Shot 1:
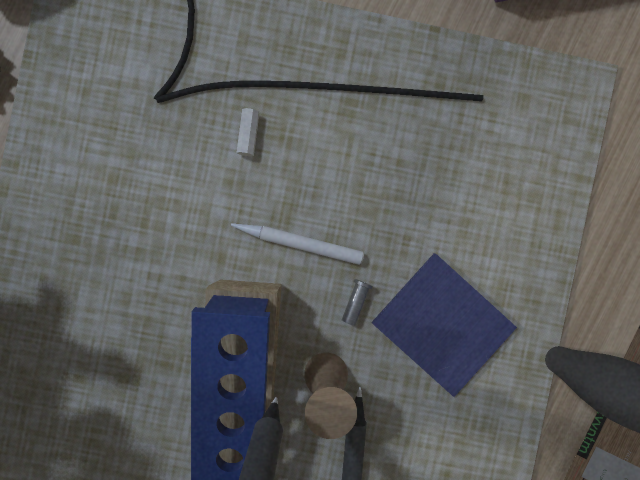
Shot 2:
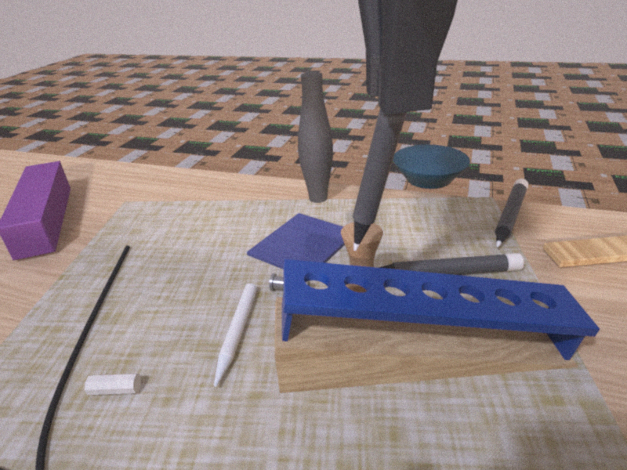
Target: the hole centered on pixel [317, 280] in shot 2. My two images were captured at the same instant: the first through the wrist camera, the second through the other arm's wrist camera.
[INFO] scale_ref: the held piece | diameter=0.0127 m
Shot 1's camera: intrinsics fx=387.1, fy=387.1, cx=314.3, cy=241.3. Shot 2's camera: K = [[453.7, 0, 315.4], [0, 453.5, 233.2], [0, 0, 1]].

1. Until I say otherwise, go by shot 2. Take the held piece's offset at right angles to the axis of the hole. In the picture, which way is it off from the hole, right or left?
right
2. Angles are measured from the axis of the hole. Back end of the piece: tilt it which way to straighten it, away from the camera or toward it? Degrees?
Away from the camera, 3°
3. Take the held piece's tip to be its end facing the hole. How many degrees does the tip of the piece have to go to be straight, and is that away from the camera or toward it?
3°, toward the camera
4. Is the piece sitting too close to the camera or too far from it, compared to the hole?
Too far
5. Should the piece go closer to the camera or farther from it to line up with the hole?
Closer
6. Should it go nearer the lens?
Yes
